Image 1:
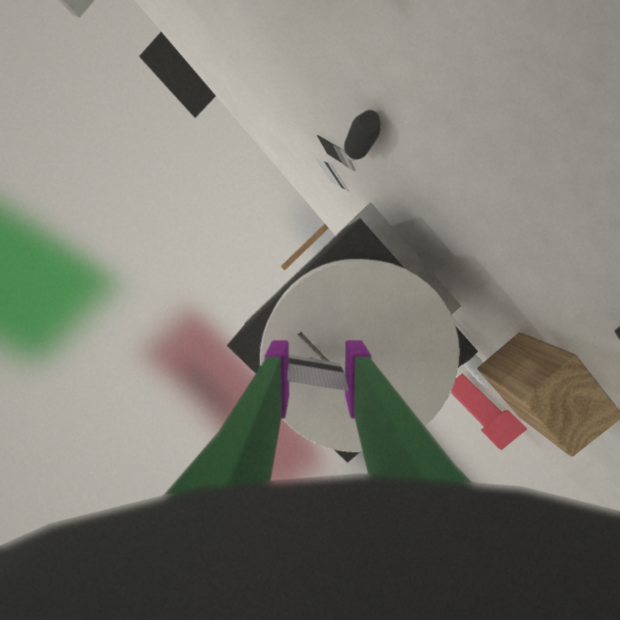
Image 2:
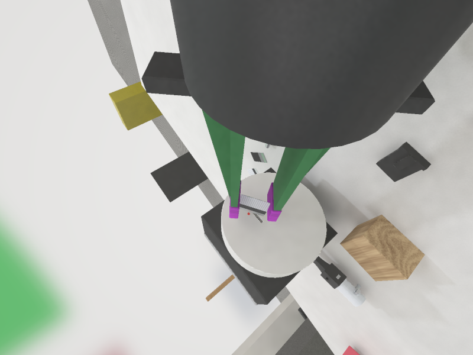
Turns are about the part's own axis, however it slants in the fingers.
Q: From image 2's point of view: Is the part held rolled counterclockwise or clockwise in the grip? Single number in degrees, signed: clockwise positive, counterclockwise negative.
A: 12

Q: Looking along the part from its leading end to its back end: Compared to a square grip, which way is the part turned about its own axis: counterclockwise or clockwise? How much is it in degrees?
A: 12° counterclockwise

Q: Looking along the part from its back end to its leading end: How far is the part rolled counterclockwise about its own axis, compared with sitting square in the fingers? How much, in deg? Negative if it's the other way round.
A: -12

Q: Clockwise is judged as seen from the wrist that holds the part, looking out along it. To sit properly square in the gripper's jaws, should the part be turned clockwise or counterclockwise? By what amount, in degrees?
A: 12° counterclockwise

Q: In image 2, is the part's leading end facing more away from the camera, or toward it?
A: Away
